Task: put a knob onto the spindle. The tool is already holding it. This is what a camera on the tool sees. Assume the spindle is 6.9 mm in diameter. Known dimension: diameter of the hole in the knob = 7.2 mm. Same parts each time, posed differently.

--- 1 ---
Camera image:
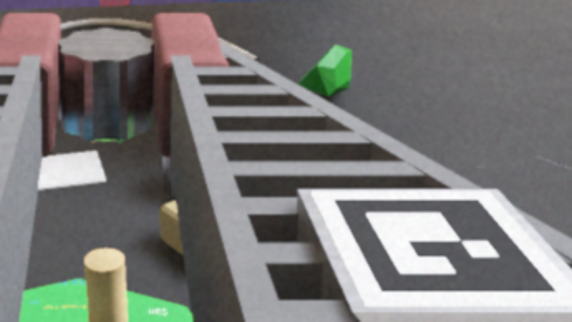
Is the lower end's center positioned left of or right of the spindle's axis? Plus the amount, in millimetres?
Right, 1.6 mm
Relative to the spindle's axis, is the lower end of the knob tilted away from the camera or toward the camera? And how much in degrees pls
Away, 2°
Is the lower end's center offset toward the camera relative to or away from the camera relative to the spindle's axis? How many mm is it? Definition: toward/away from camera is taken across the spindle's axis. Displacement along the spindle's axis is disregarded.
Toward, 2.6 mm
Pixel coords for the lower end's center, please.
(106, 121)

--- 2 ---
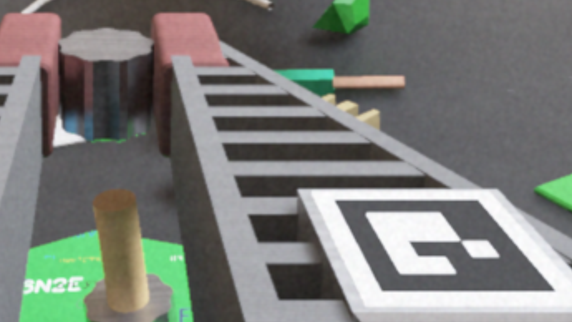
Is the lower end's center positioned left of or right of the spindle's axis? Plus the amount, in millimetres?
Right, 0.4 mm
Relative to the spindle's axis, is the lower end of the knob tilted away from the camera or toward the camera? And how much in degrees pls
Away, 1°
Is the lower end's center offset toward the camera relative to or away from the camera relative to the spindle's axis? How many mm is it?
Away, 4.2 mm
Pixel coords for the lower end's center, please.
(106, 121)

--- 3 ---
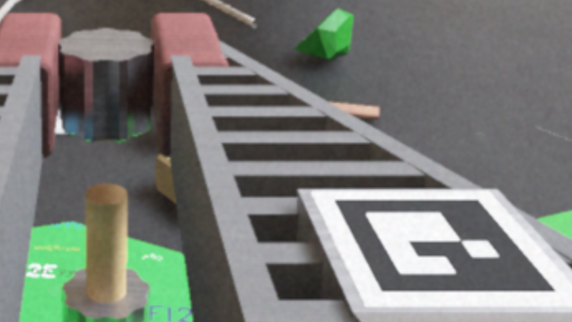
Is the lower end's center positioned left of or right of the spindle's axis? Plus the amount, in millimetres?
0.0 mm
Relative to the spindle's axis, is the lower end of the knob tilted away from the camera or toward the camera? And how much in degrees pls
0°
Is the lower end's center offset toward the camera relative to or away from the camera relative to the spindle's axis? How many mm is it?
0.0 mm
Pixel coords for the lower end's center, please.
(106, 121)

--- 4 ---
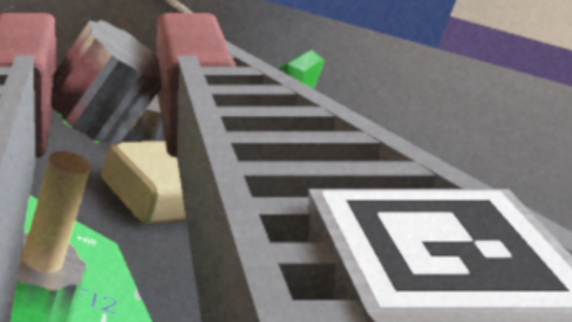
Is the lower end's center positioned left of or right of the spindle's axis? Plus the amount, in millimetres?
0.0 mm
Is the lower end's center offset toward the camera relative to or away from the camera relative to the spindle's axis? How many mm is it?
Away, 2.4 mm
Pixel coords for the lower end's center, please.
(83, 114)

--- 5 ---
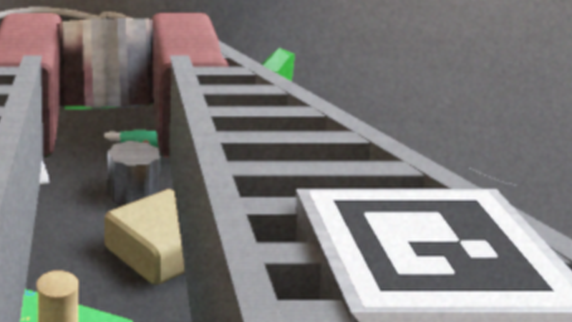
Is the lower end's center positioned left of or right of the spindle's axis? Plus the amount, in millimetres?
Right, 8.0 mm
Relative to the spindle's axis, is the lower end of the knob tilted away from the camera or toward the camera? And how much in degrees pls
Toward, 21°
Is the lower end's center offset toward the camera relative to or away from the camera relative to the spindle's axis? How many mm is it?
Toward, 0.5 mm
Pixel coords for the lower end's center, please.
(107, 106)

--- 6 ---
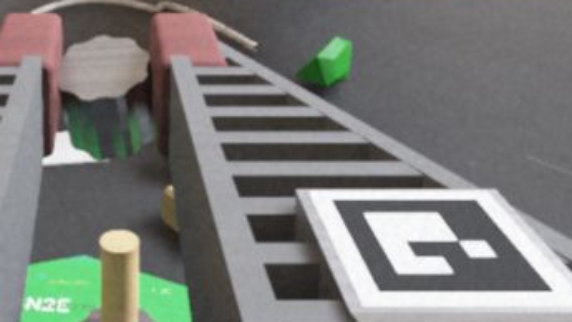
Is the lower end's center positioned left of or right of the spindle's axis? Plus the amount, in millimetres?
Left, 1.2 mm
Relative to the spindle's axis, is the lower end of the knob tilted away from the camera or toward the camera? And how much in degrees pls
Away, 20°
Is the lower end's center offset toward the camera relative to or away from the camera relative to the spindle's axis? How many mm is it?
Toward, 3.3 mm
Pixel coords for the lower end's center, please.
(112, 127)

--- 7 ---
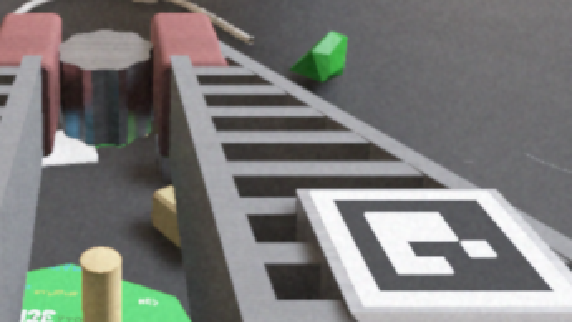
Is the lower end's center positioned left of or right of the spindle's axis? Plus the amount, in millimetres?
Right, 1.2 mm
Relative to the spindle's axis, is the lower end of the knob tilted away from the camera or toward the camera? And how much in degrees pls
Away, 3°
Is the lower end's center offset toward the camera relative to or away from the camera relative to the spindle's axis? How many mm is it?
Toward, 1.0 mm
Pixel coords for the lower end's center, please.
(106, 123)

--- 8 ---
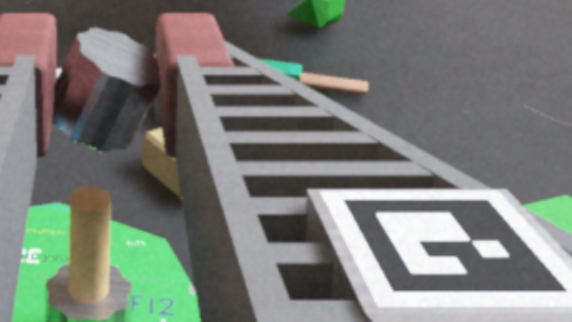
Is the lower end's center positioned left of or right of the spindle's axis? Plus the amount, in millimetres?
Left, 0.4 mm
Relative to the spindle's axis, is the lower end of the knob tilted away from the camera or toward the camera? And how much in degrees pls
Away, 4°
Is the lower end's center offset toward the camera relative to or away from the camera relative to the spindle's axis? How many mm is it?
Away, 2.9 mm
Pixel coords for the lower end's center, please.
(89, 121)
